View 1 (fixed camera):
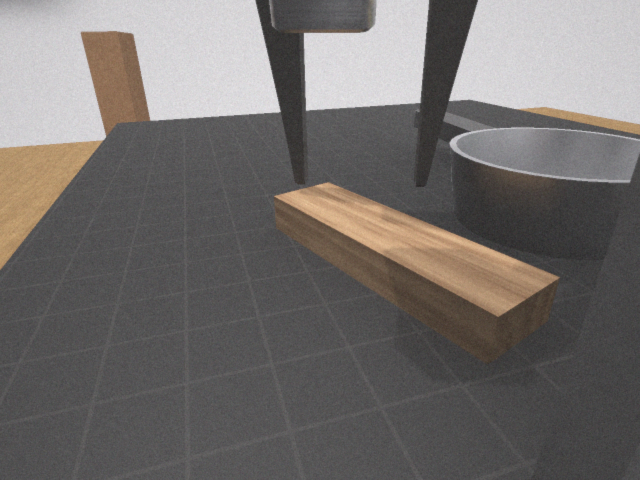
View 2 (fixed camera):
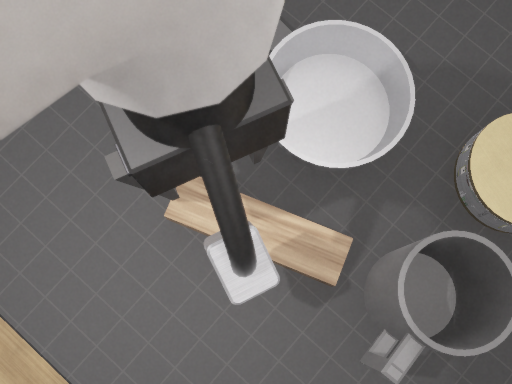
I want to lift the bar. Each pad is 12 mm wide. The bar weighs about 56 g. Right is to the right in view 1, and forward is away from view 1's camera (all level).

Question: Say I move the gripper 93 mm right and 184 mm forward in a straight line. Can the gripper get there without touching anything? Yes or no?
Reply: No
